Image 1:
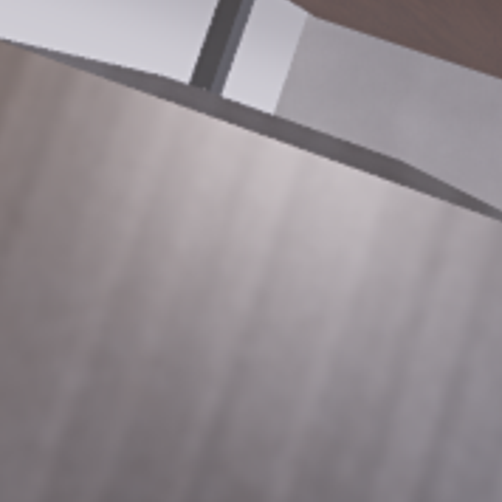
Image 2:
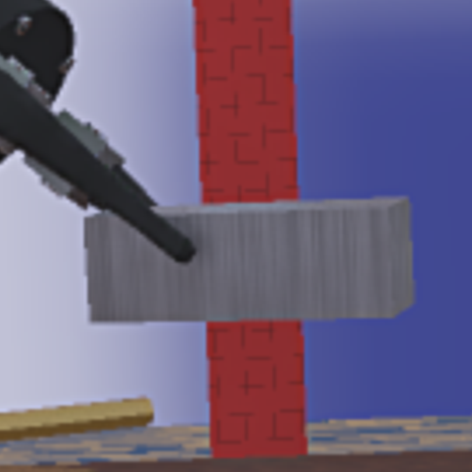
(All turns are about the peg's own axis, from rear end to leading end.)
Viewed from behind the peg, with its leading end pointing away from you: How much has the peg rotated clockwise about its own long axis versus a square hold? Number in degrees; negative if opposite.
19.3
